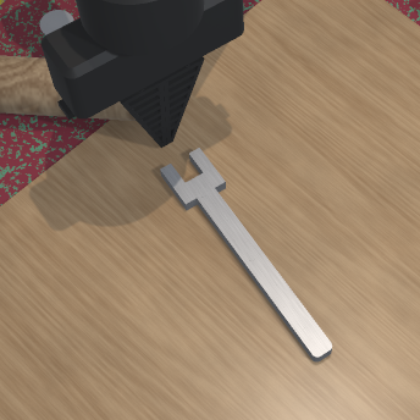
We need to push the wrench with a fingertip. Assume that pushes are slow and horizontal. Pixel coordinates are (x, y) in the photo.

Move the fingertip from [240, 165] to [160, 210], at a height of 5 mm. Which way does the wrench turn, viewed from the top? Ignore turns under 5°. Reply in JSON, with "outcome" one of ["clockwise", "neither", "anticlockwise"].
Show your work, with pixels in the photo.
In the photo, it goes mostly left.
The center of mass is at [242, 245].
The push's line passes above the center of mass.
Pushing left, above the center of mass, turns it counterclockwise.
Answer: {"outcome": "anticlockwise"}
